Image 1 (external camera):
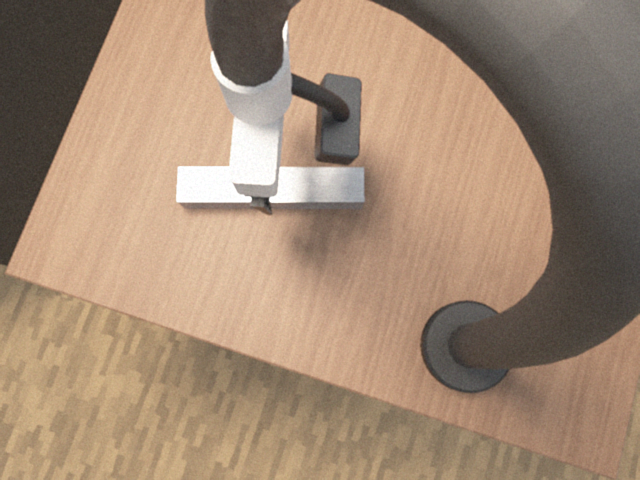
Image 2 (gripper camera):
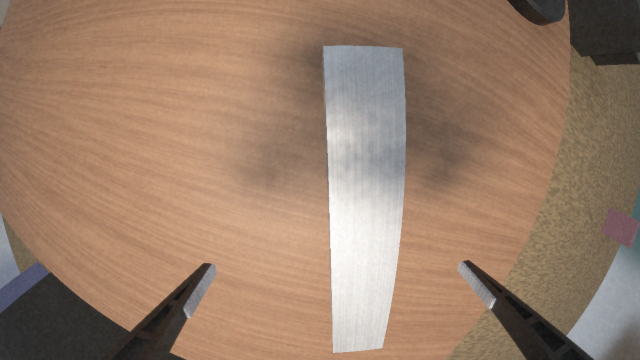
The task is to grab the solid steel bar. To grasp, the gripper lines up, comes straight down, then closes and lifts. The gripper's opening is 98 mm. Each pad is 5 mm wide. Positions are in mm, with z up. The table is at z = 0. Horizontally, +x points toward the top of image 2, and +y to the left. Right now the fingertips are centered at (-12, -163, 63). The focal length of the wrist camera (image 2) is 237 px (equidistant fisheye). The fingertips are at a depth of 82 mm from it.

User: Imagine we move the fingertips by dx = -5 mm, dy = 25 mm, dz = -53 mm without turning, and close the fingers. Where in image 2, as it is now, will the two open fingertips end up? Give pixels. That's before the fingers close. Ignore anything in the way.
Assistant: (213, 223) and (375, 227)

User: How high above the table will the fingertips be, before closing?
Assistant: 10 mm

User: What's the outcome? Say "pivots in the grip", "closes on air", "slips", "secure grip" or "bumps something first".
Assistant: bumps something first

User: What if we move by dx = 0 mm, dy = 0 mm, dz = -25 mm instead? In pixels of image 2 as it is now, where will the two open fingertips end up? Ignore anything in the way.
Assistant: (235, 239) and (434, 238)

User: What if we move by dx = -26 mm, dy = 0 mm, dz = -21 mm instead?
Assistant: (241, 286) and (427, 283)

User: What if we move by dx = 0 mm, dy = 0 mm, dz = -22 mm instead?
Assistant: (233, 242) and (436, 241)
